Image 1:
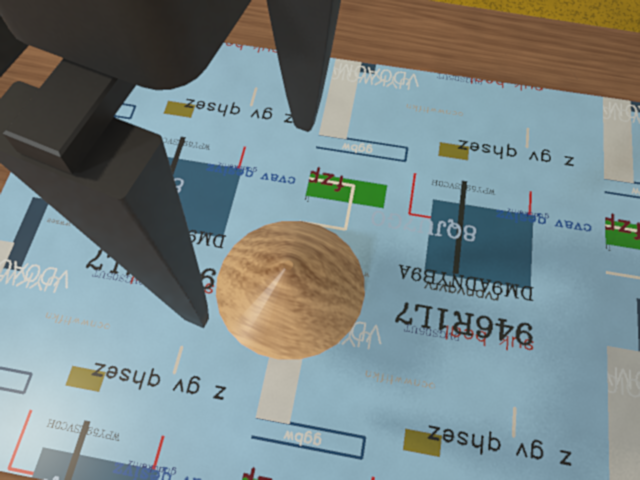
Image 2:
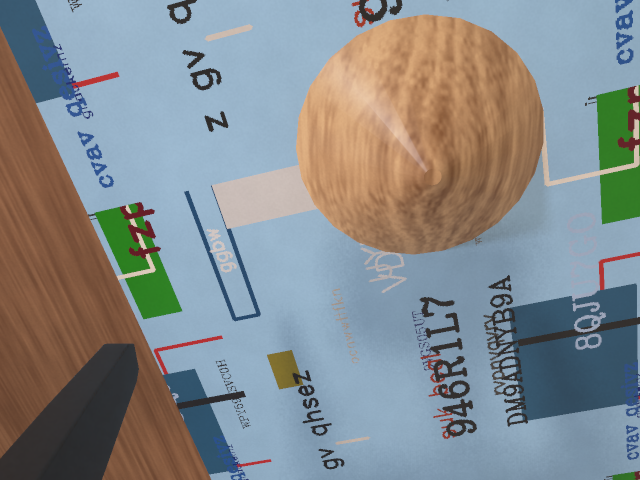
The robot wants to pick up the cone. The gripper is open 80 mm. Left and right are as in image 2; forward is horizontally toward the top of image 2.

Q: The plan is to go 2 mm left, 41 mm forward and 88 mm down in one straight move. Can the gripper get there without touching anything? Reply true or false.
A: true
